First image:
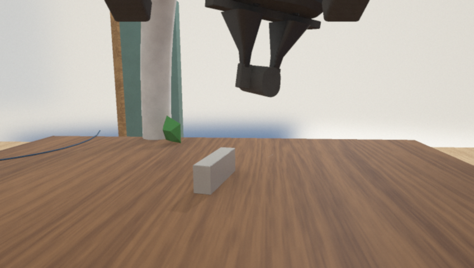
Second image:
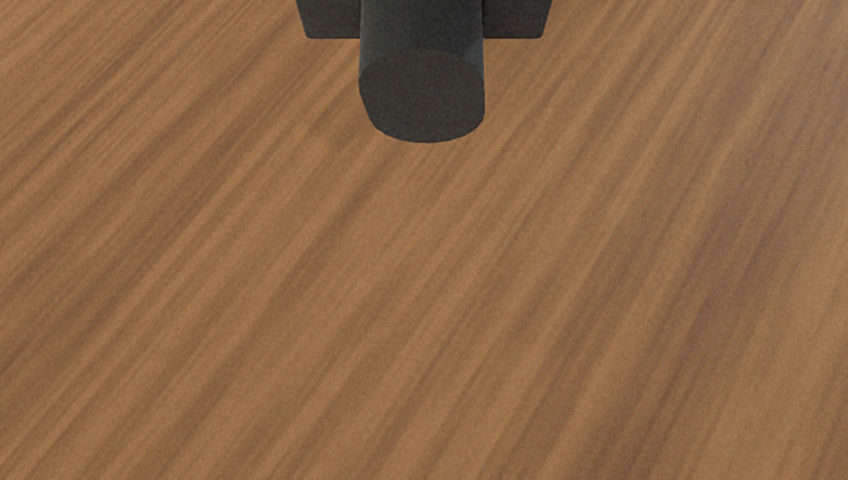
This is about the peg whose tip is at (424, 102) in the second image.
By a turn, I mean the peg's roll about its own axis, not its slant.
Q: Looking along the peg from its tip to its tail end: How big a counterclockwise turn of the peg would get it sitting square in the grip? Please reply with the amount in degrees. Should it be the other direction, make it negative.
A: -6
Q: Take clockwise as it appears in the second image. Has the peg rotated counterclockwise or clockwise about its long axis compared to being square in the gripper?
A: counterclockwise
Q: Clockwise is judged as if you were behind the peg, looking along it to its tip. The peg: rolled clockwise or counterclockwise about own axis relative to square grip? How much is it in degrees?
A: 6 degrees clockwise
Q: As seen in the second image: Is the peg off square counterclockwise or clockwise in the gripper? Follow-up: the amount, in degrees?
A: 6 degrees counterclockwise
